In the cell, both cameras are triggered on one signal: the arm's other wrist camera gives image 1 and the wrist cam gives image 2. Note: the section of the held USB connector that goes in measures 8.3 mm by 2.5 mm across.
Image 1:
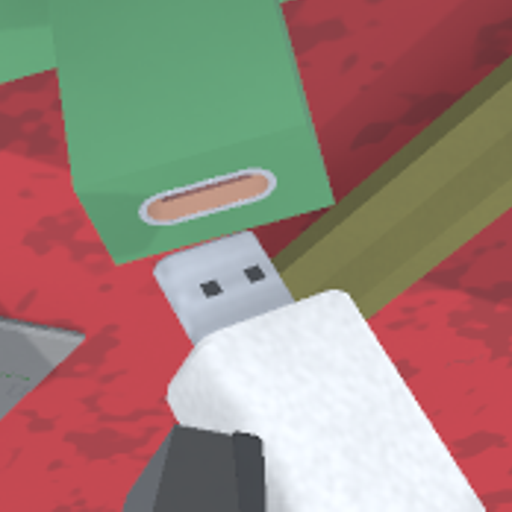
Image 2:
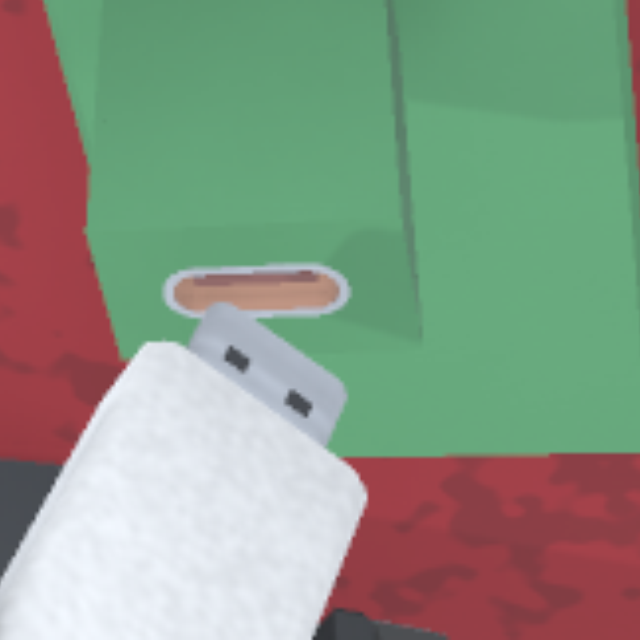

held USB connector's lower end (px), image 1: (202, 250)
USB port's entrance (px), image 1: (207, 197)
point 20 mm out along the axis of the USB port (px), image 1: (264, 473)
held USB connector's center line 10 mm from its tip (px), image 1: (277, 378)
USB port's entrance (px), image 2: (255, 291)
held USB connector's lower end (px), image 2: (276, 352)
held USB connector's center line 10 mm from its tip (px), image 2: (212, 486)
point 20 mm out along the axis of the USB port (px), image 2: (257, 638)
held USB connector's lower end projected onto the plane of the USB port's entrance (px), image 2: (276, 290)
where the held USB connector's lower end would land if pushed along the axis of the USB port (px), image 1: (192, 201)

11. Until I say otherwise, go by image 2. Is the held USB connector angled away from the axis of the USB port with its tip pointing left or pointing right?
right

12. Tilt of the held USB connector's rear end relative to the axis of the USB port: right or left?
left

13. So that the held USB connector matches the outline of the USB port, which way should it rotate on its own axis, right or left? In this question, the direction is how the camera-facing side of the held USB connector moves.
left

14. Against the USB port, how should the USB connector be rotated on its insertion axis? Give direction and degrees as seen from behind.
Anticlockwise 34°

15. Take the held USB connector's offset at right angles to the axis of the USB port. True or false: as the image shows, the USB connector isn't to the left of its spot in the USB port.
True

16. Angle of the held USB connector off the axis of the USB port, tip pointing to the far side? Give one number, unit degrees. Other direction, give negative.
10

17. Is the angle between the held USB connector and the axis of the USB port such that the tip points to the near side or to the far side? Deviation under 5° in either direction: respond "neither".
far side

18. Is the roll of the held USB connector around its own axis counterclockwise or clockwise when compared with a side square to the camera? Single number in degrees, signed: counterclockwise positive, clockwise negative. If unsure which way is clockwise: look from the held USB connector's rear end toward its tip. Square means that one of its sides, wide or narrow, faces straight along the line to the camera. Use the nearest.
-9
